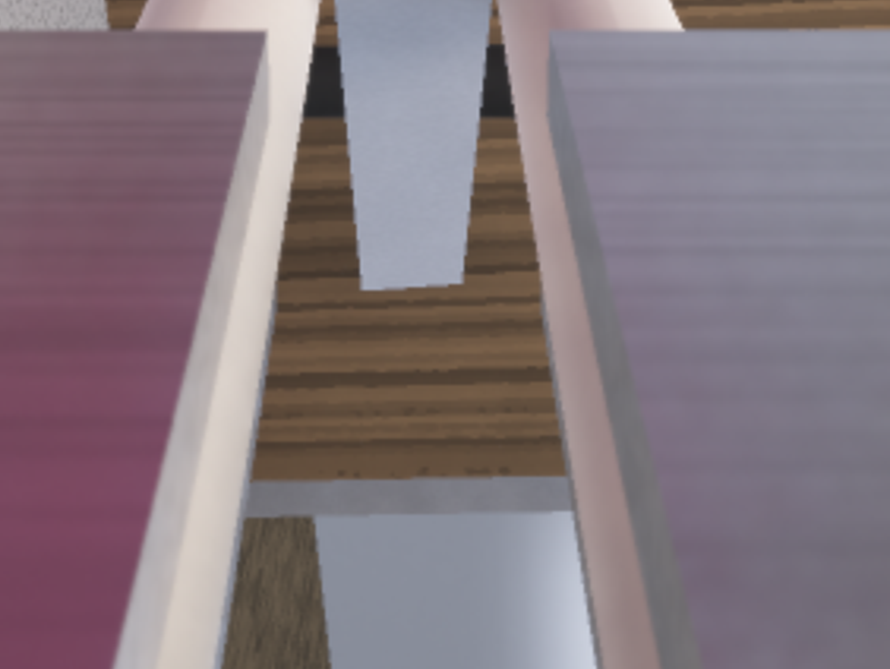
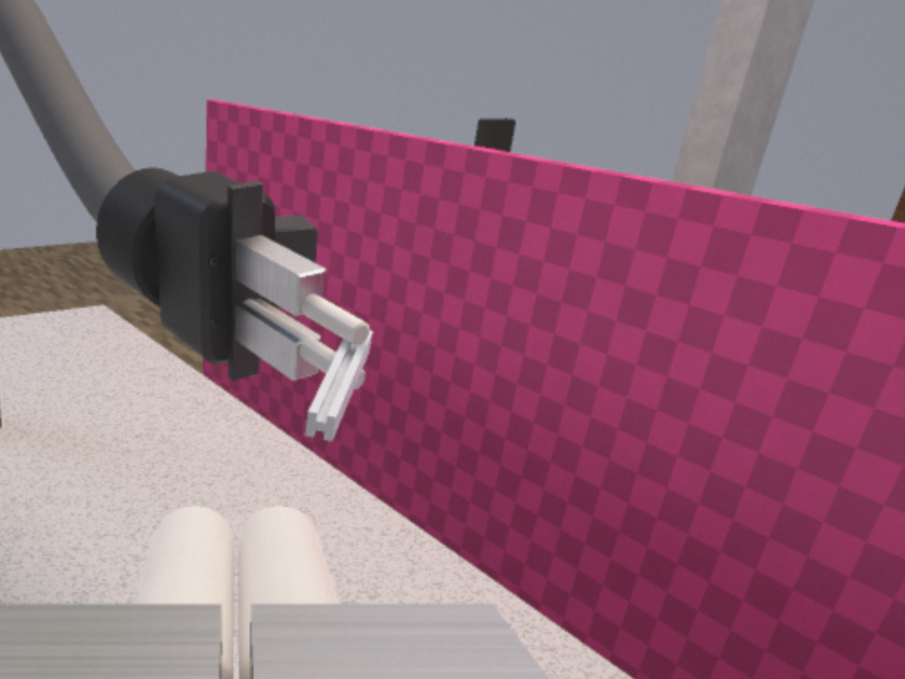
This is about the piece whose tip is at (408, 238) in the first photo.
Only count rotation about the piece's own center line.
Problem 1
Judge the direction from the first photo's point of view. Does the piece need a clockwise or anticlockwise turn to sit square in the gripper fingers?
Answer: Clockwise
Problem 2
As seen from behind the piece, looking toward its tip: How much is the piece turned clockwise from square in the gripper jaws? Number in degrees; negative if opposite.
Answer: -4
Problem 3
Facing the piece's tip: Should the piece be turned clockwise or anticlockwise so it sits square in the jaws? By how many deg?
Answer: 4° anticlockwise
